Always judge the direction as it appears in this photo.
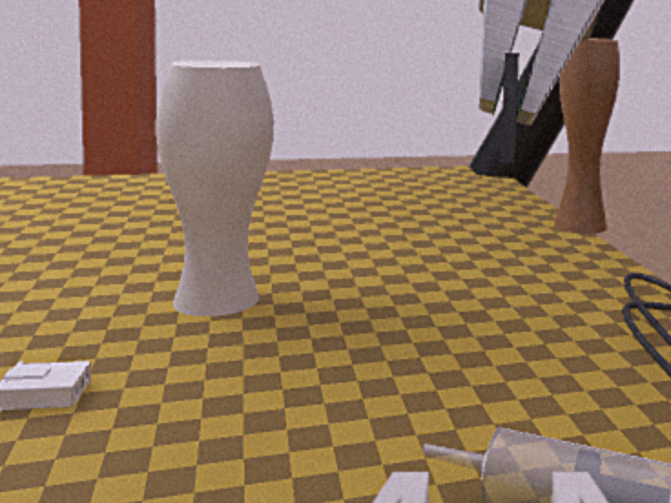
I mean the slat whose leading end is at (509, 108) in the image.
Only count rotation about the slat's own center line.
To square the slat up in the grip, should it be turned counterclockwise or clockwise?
clockwise
